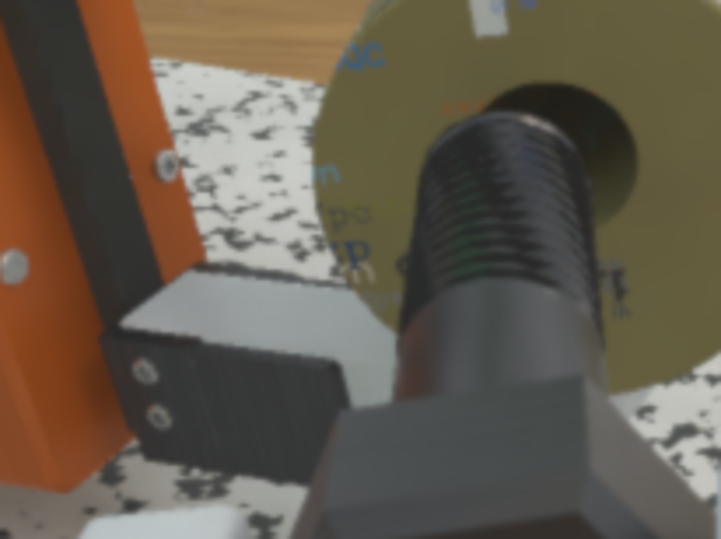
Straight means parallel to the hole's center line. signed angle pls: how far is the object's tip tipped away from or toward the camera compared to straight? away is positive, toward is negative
+2°
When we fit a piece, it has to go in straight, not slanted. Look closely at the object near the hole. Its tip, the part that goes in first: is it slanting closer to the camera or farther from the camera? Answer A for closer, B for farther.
B
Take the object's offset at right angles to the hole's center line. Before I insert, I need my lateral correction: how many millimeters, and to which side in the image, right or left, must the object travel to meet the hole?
4.7 mm, right
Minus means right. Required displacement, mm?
-4.7 mm
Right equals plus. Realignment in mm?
4.7 mm
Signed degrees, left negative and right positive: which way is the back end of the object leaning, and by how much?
+5°
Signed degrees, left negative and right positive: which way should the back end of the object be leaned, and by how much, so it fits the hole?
-5°
